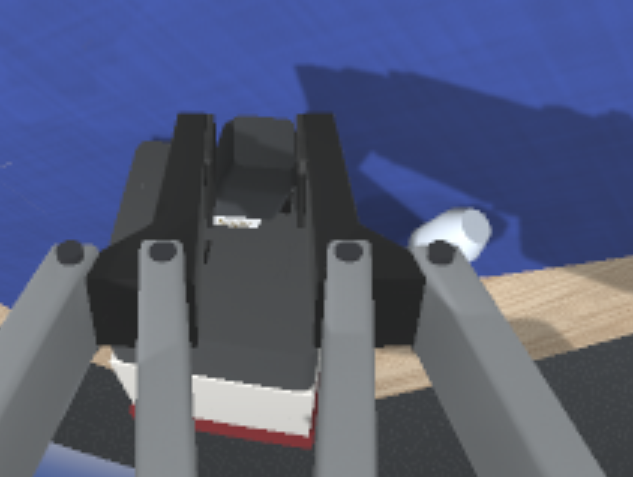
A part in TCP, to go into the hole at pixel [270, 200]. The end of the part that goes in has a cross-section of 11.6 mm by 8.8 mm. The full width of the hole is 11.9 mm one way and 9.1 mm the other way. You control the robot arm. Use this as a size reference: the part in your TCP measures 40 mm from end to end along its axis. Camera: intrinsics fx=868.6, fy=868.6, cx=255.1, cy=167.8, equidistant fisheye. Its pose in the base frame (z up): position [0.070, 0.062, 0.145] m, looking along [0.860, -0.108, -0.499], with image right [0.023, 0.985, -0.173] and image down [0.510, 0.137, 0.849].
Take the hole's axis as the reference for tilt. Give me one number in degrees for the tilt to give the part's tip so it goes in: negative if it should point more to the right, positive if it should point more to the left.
-11°
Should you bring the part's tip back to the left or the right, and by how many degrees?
The right, 11°
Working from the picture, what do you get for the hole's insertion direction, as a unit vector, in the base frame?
[1.00, 0.00, 0.00]
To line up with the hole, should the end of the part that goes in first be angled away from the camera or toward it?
toward
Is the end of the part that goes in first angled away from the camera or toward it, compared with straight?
away
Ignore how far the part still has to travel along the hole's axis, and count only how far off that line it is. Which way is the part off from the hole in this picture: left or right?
left
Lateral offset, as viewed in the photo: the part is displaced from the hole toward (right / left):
Left
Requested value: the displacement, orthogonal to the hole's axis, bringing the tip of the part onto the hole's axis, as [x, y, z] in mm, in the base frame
[0.0, 6.1, -15.8]
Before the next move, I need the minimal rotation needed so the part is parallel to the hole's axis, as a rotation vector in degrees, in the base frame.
[0, -4, 13]
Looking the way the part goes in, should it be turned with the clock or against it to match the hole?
With it
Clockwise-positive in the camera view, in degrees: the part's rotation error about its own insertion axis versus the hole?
-10°
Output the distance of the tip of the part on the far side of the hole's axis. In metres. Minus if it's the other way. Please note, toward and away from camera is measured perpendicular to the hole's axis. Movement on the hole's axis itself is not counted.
-0.0141
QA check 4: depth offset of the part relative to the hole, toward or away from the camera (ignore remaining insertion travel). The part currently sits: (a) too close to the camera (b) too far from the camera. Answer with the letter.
a
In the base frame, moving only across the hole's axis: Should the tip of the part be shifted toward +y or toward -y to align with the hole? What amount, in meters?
0.0061 m +y
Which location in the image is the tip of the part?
[233, 213]
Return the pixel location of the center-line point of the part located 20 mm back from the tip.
[247, 180]
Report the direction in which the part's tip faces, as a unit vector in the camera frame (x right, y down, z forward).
[-0.18, 0.40, 0.90]
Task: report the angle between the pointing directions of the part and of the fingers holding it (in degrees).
61
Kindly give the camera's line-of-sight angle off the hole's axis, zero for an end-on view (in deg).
29
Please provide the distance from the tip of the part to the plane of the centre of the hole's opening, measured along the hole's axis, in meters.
0.0202
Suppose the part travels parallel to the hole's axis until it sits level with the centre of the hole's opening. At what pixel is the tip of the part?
[236, 249]
